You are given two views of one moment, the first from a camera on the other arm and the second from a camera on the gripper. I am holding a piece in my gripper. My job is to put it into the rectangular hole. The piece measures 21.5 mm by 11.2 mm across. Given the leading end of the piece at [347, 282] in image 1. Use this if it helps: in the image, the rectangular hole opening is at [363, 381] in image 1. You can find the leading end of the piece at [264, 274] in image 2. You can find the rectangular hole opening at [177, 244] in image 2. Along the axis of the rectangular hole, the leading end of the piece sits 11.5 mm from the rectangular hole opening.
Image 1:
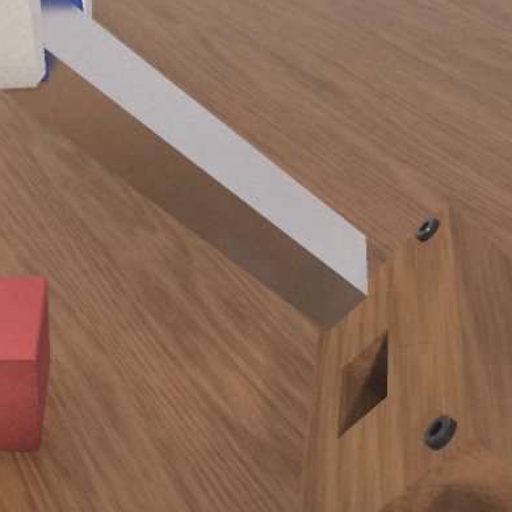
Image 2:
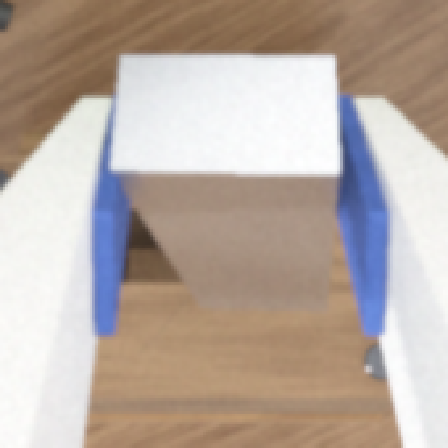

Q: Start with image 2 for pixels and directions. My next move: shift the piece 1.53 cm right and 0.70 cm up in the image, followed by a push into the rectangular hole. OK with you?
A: No. That move goes the wrong way. Swing the piece's rear end 5° right, pivoting on its tip. Twist it 2° counterclockwise, as seen from its rear end. Shift the piece 1.53 cm left and 0.70 cm up in the image. Then push it straight in.
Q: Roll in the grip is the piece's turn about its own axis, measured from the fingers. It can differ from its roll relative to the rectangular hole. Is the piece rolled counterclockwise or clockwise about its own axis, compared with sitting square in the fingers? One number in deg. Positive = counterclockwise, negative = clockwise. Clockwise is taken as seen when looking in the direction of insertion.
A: -2
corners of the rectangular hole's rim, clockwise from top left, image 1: [342, 368], [388, 327], [387, 396], [337, 439]
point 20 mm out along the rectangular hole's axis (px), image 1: [284, 318]
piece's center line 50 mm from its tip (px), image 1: [145, 127]
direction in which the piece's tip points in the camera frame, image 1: [0.75, 0.57, 0.33]
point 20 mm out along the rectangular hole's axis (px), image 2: [175, 220]
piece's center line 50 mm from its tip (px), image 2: [248, 209]
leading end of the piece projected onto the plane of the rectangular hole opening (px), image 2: [260, 285]
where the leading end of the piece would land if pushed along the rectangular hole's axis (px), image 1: [389, 317]
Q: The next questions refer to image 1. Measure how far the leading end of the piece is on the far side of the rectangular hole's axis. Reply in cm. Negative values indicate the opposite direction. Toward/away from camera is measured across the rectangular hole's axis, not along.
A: 1.09
